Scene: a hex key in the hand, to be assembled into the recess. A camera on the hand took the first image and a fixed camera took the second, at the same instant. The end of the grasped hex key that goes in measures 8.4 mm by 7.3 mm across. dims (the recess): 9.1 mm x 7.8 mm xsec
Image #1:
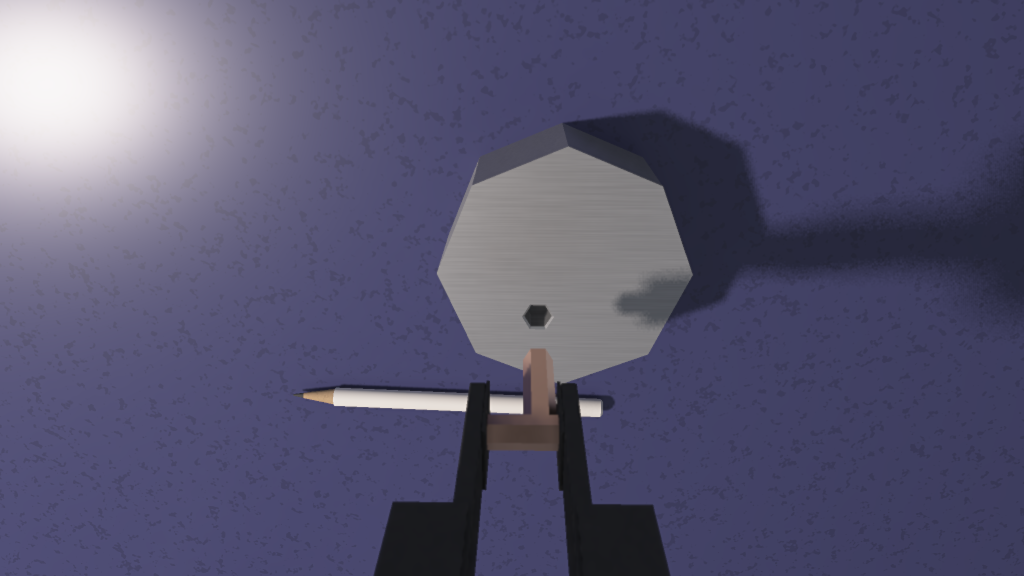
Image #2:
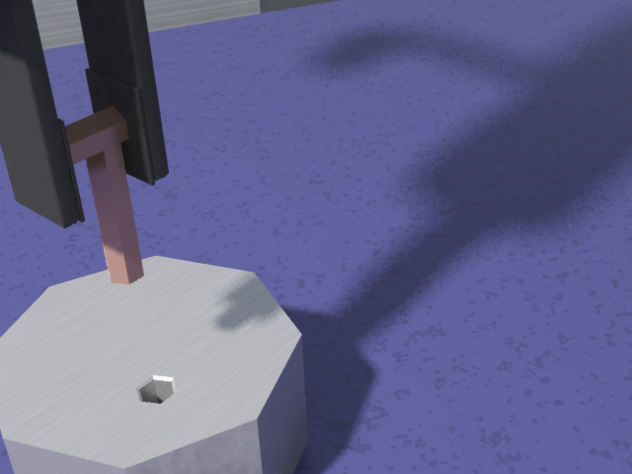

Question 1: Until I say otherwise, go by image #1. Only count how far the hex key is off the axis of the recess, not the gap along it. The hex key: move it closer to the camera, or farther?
Farther
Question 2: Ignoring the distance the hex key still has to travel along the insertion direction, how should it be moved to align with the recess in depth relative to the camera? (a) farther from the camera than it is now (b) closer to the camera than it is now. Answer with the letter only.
a
